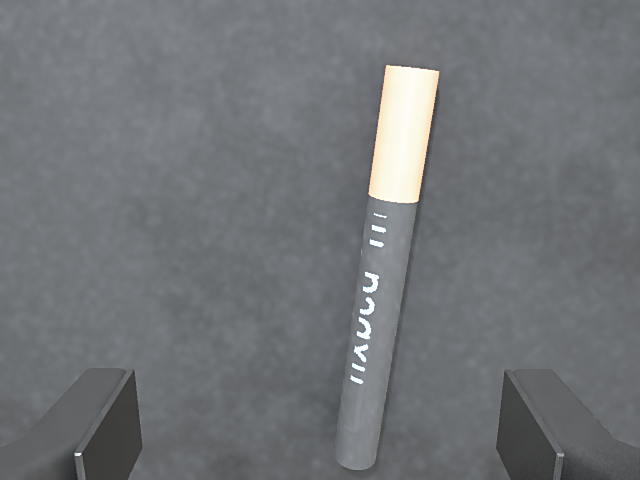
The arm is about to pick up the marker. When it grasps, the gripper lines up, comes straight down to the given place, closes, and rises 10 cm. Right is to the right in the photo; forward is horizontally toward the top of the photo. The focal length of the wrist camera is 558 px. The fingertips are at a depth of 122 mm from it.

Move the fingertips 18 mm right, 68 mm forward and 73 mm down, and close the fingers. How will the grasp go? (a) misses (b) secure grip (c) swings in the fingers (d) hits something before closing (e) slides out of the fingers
b

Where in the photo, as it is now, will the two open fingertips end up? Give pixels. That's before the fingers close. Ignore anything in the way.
[251, 79] and [506, 80]
